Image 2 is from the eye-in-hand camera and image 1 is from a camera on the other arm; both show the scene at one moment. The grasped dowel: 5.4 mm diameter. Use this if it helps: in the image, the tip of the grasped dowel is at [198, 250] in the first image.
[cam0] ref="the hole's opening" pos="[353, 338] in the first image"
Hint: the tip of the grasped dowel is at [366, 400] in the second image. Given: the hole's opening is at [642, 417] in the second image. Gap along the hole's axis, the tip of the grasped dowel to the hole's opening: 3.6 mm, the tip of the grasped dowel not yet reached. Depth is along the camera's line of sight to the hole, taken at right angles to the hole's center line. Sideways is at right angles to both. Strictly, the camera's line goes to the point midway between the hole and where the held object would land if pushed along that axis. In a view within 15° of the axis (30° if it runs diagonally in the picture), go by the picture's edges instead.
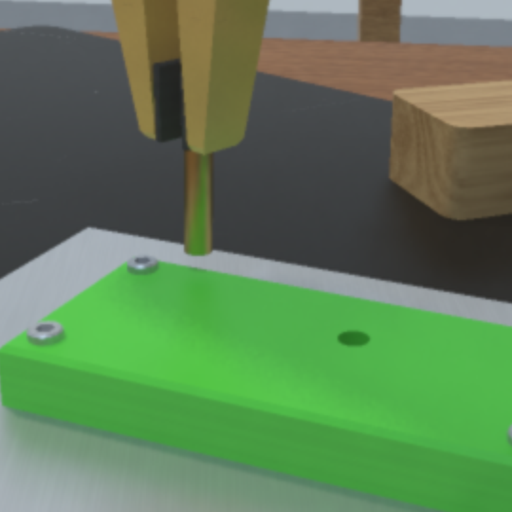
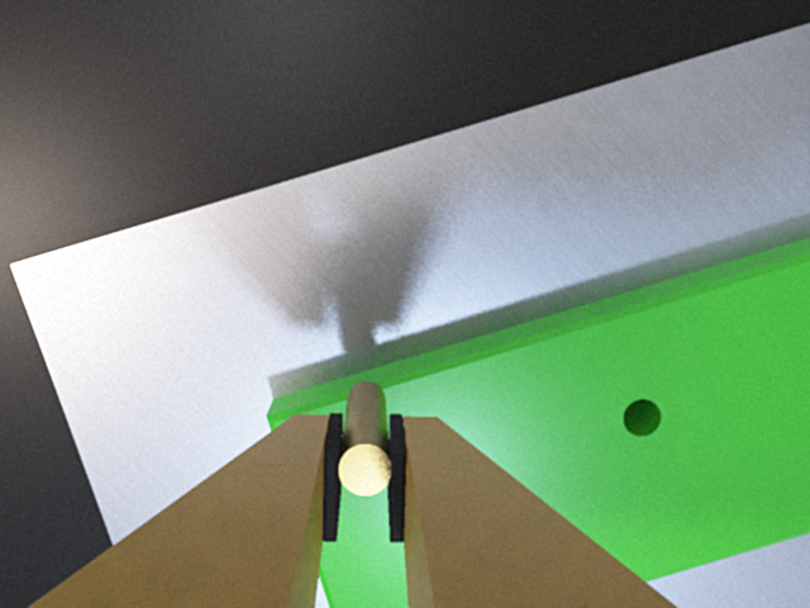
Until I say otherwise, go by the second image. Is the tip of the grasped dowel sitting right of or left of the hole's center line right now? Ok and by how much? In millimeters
32.8 mm left
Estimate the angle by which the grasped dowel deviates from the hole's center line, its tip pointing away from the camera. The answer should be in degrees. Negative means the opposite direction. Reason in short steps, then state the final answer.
Tip at [366, 400]
30 mm back along its center line: [365, 458]
If it were straight, that would be at [364, 468]
The difference has a component of 8.4 px toward the camera
At about 9.08 px/mm, that's 8.4 / 9.08 = 0.9 mm
Its back end leans asin(0.9 / 30) = 2° that way, so its tip points away from the camera
So: +2
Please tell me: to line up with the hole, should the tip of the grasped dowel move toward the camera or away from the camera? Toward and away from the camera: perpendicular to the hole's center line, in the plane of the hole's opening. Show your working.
The second image: tip at [366, 400], hole at [642, 417]
The first image: tip at [198, 250], hole at [353, 338]
Let g be the gap along the axis, d the offset away from the second image's camera, and s the offset to the right in the second image
s ≈ -32.8 mm
In the second image it looks -28.3 mm out along the axis: 0.38 g + 0.88 d + 0.29 s = -28.3
In the first image it looks 15.5 mm out along the axis: 0.88 g - 0.46 d - 0.05 s = 15.5
Solving: g = 3.7 mm, d = -23.0 mm
So: away
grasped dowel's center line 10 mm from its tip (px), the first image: [198, 200]
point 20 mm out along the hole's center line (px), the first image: [357, 228]
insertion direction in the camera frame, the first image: [-0.05, 0.93, 0.37]
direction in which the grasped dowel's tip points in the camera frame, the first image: [-0.07, 0.94, 0.34]
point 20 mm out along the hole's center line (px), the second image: [688, 460]
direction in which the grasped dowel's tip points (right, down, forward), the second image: [-0.04, -0.11, 0.99]
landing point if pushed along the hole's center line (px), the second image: [366, 393]
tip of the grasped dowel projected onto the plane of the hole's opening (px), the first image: [198, 268]
